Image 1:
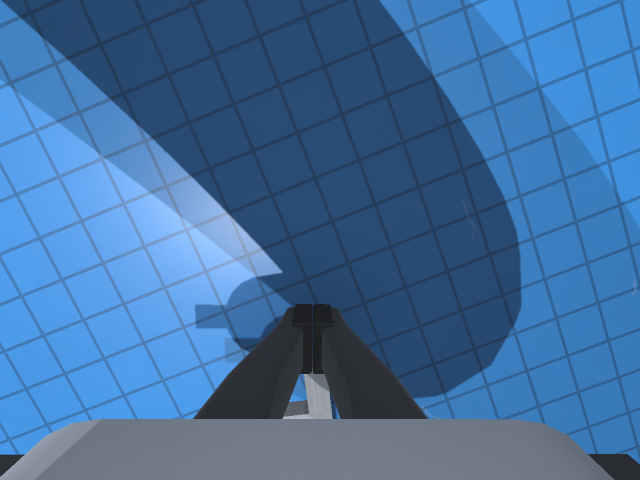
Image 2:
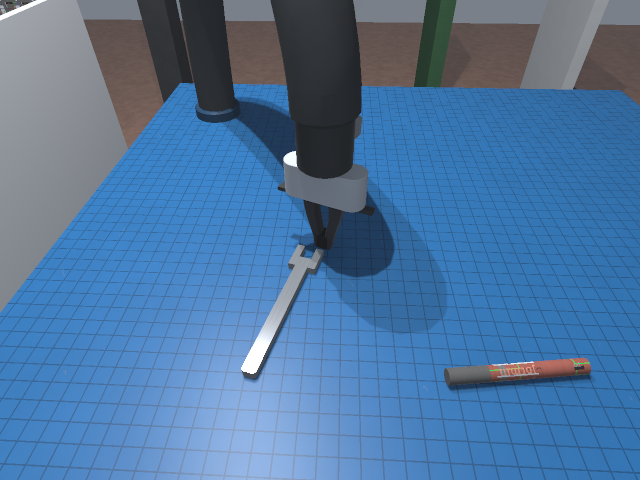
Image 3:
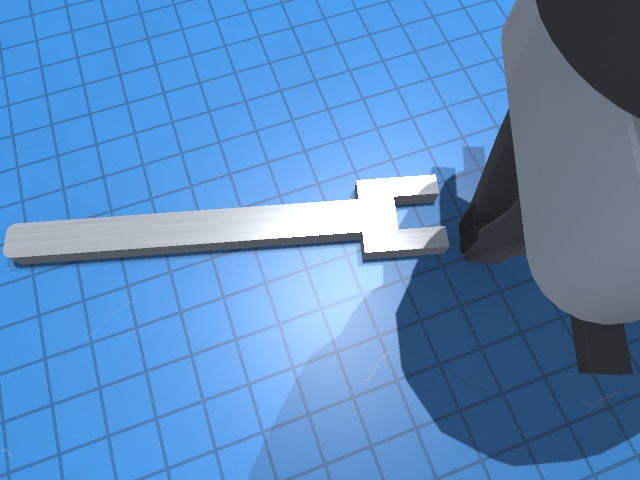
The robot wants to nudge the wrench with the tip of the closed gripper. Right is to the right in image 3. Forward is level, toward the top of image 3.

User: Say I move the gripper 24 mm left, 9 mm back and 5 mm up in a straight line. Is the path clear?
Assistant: No
